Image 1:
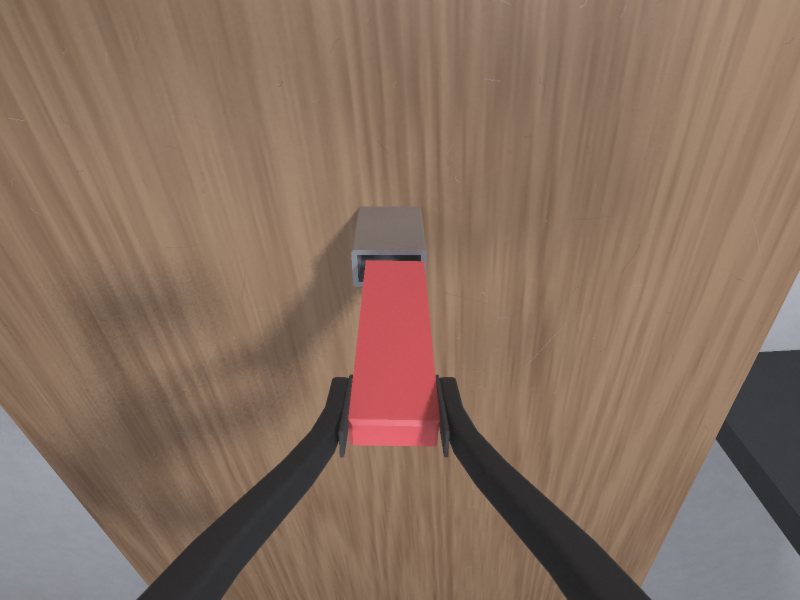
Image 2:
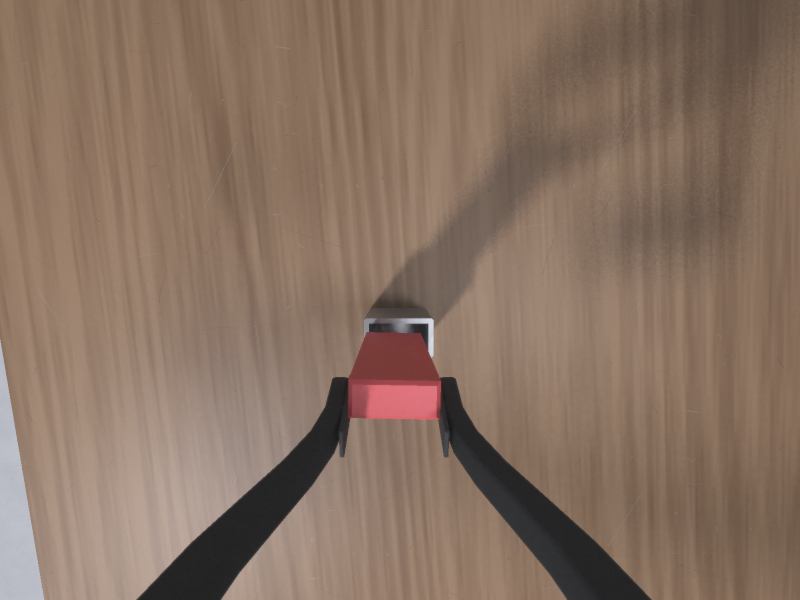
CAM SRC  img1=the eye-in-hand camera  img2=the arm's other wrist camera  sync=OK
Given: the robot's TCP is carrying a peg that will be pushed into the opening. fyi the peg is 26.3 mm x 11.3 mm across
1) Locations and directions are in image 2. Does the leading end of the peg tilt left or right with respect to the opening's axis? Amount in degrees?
0°
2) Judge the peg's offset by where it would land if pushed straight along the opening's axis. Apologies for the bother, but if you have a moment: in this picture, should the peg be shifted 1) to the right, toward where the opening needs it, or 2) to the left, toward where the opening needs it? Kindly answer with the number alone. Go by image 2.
1
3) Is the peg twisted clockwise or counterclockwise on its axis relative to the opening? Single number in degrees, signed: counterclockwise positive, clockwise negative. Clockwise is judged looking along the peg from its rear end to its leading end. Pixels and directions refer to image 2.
-1
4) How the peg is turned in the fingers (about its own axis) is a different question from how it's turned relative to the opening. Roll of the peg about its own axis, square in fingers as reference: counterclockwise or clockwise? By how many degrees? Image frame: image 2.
Clockwise, 1°
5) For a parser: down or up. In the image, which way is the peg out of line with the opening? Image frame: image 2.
down
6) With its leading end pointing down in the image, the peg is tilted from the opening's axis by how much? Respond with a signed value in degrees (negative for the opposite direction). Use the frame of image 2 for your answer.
+1
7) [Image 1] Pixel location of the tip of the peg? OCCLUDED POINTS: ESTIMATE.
(394, 270)
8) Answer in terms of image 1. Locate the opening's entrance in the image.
(389, 268)
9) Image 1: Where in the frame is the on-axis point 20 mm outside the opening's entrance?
(388, 291)
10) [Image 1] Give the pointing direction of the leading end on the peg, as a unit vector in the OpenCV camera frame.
[0.00, -0.58, 0.81]
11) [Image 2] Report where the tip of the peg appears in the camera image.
(393, 343)
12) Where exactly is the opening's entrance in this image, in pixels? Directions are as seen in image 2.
(398, 338)
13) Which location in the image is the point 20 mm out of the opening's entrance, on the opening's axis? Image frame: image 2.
(399, 345)
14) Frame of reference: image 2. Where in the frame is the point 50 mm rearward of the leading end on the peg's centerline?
(393, 366)
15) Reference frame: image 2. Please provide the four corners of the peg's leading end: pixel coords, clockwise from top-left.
(369, 334), (418, 335), (417, 353), (368, 352)
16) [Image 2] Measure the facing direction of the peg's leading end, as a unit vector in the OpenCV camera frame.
[0.00, -0.09, 1.00]
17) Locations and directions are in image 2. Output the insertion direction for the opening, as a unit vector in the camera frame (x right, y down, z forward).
[0.00, -0.11, 0.99]
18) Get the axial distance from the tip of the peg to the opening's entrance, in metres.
0.0046 m
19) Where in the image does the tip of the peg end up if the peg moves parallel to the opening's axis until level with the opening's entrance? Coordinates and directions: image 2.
(393, 342)
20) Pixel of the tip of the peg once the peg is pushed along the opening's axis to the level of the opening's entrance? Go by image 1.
(394, 265)
